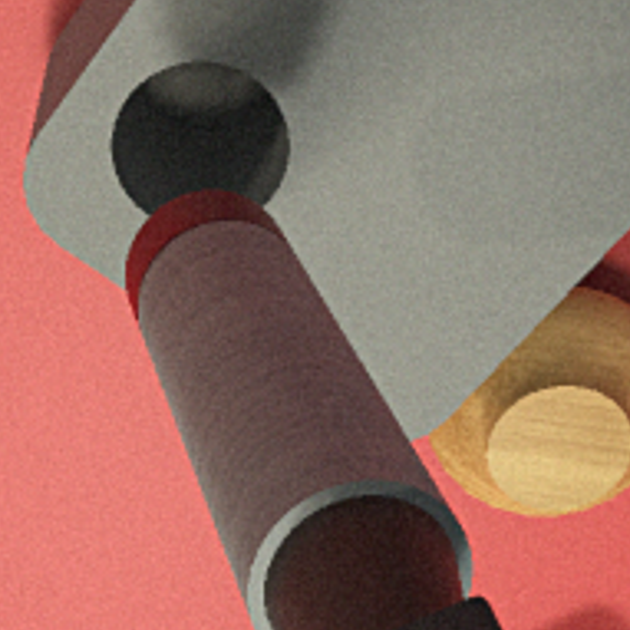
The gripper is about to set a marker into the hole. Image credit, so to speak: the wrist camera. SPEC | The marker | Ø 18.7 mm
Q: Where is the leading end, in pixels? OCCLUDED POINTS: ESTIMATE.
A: (206, 269)
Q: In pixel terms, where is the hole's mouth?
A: (200, 148)
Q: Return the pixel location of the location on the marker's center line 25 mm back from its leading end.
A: (246, 351)
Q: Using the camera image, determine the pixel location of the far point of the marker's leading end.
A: (203, 340)
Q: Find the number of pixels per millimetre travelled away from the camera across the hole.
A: 7.9
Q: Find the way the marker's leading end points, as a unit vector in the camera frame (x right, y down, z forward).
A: [-0.13, -0.53, 0.84]
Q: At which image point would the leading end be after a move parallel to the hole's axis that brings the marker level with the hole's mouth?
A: (211, 174)
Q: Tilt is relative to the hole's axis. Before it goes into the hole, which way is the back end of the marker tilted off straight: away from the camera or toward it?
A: The back end is tilted 8° toward the camera.
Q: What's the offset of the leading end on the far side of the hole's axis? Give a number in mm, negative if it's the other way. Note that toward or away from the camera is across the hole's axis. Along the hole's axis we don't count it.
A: 3
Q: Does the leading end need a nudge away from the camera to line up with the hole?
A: No
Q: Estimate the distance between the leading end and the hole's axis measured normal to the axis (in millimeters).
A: 4 mm
